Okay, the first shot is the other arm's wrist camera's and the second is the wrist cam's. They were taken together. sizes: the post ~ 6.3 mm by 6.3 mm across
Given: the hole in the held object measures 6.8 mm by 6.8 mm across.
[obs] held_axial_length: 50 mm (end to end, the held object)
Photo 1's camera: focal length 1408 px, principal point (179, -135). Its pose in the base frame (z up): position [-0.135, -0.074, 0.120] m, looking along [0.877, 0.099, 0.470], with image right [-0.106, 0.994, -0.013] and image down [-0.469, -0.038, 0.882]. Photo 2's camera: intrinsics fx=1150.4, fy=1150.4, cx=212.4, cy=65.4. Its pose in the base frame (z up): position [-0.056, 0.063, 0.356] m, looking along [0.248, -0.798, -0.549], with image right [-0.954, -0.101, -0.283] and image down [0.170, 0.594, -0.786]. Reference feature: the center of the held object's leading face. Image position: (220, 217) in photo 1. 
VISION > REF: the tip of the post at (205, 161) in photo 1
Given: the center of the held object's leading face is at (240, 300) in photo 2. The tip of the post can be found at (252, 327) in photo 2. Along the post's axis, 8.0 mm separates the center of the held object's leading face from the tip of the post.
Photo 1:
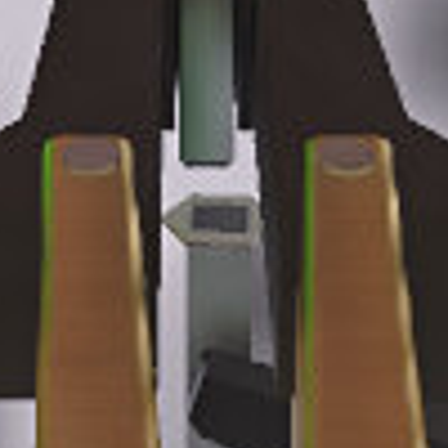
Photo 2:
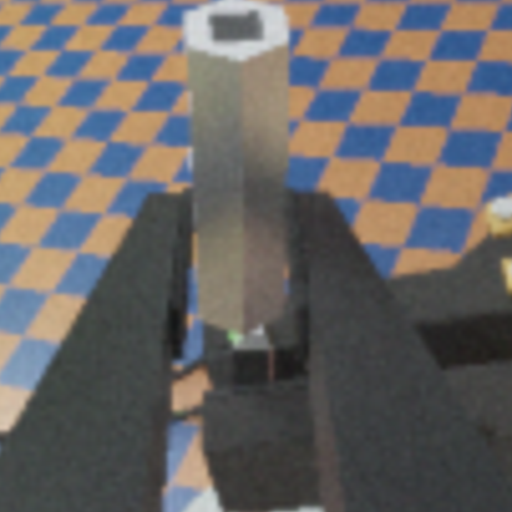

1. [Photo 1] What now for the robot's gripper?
Twist the held object 3° clockwise, as seen from its back end. Shift the held object 2 mm to the left and 2 mm nearer to the camera. Then slide it straight on.
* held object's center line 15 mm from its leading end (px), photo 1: (219, 334)
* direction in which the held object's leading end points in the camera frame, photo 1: [0.00, -0.97, -0.22]
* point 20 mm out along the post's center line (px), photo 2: (251, 233)
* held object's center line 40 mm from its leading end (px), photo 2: (237, 87)
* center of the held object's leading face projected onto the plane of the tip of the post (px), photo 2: (240, 335)
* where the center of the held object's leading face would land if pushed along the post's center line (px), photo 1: (220, 154)

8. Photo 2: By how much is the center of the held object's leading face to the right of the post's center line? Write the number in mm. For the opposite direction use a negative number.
-2

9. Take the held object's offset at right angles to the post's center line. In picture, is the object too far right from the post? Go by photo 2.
No

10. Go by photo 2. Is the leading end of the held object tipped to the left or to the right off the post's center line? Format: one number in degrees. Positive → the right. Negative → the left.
0
